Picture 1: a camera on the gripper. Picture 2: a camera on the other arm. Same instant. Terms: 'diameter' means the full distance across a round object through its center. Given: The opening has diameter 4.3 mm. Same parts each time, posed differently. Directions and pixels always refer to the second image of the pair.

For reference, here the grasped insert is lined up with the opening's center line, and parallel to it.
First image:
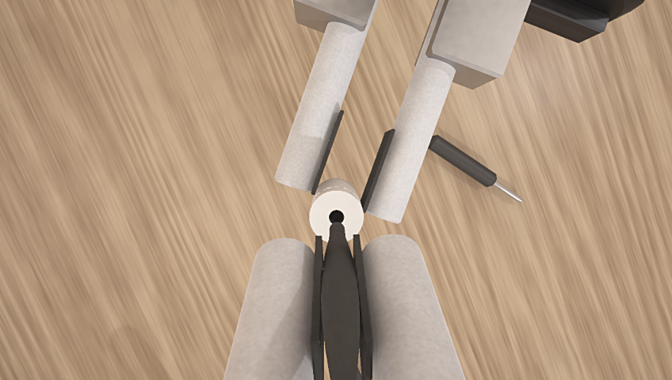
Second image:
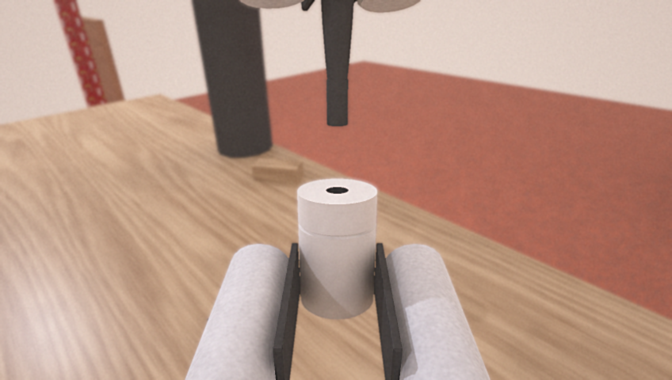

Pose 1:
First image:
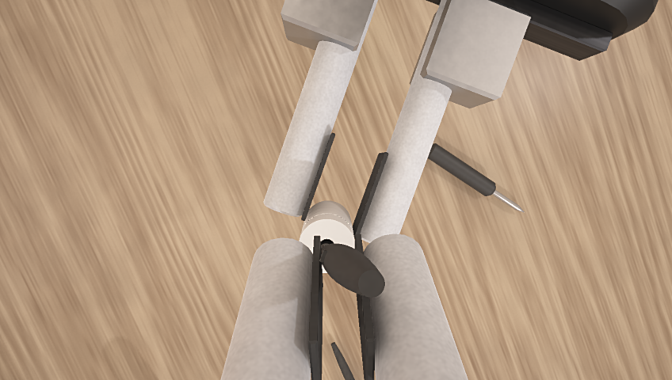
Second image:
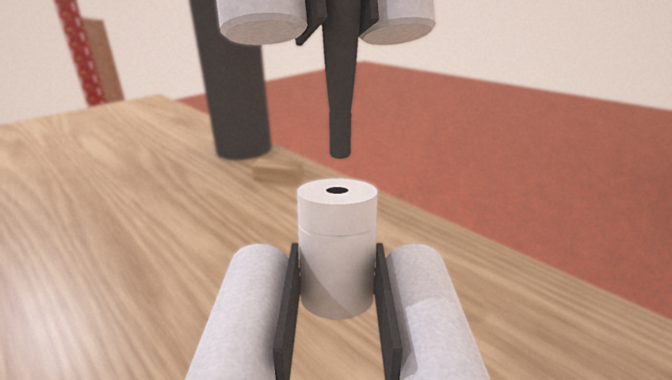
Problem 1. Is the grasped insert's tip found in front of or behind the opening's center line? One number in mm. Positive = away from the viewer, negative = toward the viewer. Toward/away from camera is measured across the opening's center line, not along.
-1.1
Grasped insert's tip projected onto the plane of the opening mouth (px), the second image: [340, 192]
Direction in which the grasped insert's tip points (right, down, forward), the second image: [0.00, 0.81, 0.59]
